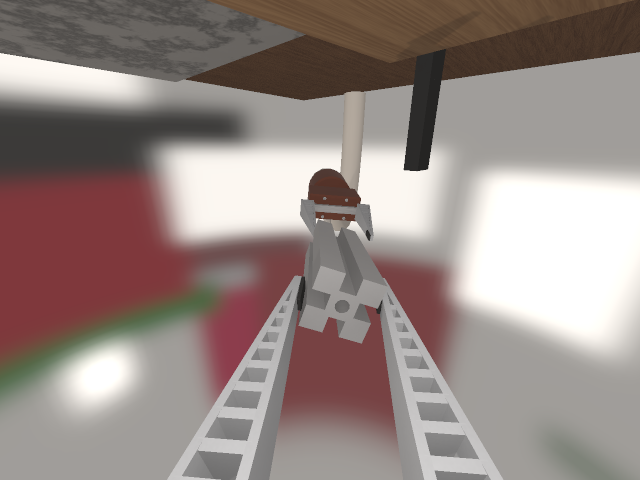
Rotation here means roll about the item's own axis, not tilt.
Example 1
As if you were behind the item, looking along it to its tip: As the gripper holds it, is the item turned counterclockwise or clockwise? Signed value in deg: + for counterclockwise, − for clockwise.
-19
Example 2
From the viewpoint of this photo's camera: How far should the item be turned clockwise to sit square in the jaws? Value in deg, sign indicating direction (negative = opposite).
-19
